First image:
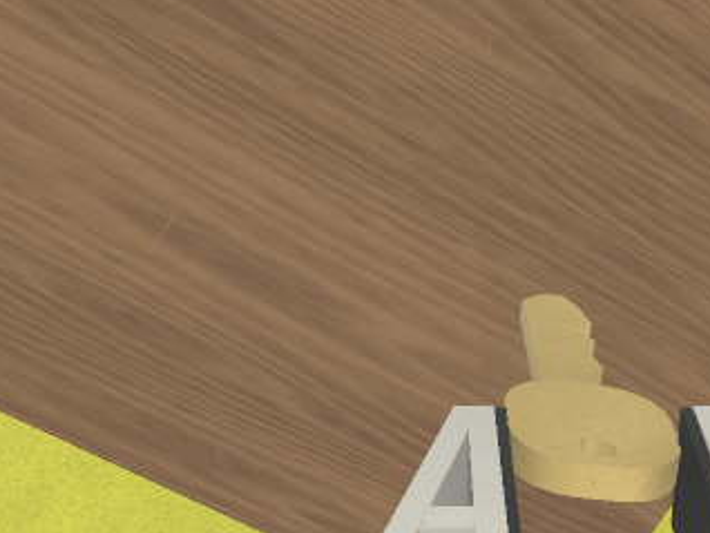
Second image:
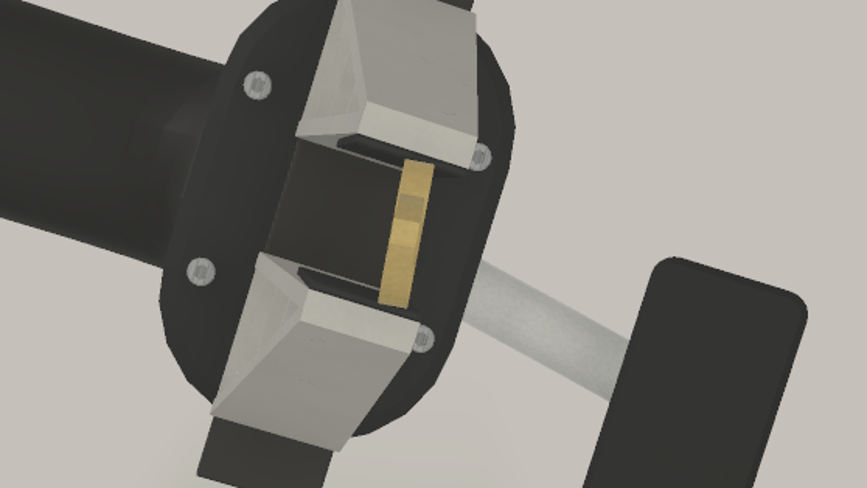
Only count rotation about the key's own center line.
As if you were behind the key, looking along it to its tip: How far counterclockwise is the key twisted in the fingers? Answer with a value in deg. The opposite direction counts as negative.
-7
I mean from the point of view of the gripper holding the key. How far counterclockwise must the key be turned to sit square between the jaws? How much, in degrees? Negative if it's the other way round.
7
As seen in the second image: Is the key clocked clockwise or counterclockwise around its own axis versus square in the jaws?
Counterclockwise
